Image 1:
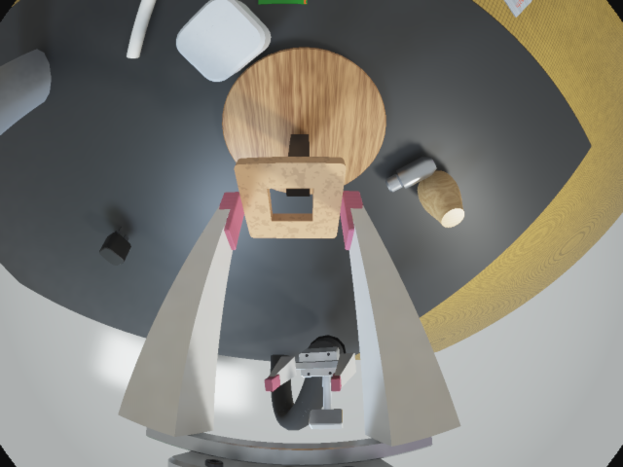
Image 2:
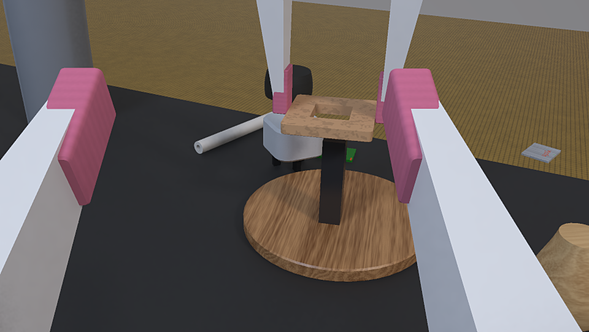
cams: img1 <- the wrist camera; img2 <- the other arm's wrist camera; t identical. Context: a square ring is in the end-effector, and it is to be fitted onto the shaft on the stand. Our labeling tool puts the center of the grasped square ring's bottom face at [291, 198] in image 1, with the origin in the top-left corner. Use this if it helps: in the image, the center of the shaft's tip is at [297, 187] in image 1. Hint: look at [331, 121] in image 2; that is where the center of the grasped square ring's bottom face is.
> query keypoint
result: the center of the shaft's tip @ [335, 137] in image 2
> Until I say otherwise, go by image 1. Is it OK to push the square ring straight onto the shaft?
Yes. It's lined up and straight, so push it straight on.
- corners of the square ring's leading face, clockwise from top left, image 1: [236, 158], [344, 157], [335, 230], [252, 230]
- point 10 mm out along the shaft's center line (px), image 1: [297, 198]
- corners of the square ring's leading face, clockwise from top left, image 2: [297, 103], [377, 109], [371, 142], [279, 134]
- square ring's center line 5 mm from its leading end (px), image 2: [331, 113]
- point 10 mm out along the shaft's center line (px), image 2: [336, 122]
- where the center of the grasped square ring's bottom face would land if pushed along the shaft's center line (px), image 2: [330, 136]
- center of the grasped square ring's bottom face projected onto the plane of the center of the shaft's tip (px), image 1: [292, 186]
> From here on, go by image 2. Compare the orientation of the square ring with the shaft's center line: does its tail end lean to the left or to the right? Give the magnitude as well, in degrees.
left, 0.4 deg
